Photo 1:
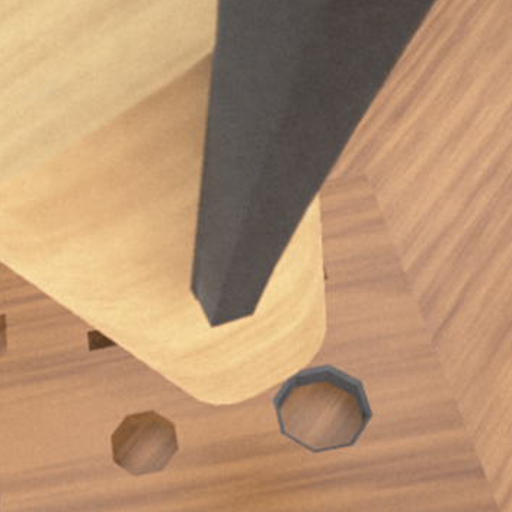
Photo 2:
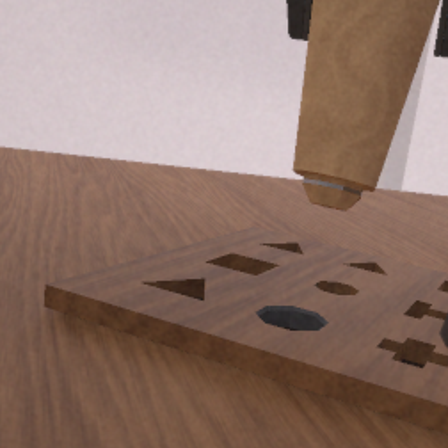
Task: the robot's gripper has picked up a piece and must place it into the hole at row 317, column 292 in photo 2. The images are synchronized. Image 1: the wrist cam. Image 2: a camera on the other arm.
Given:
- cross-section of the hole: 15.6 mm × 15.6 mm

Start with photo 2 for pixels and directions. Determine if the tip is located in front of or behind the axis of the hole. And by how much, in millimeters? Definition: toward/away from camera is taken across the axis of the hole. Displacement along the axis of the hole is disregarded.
Behind, 11.4 mm
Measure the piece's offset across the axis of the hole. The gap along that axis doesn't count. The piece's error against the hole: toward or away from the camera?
Away
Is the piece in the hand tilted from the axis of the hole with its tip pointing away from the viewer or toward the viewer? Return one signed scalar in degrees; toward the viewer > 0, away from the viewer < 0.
11
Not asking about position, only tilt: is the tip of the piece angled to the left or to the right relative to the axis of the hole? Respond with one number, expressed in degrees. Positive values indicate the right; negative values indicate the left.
-4
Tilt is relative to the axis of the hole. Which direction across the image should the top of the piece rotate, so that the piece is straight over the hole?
Left
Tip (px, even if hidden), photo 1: [252, 348]
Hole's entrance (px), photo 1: [321, 407]
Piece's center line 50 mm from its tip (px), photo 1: [123, 122]
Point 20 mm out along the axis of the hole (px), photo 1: [328, 357]
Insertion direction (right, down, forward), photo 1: [0.17, 0.45, 0.88]
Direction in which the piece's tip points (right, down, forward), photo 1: [0.37, 0.39, 0.84]
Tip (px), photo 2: [328, 206]
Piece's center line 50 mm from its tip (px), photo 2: [372, 15]
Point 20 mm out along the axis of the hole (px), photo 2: [304, 240]
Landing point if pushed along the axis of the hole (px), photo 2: [311, 306]
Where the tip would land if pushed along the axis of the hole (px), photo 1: [257, 417]
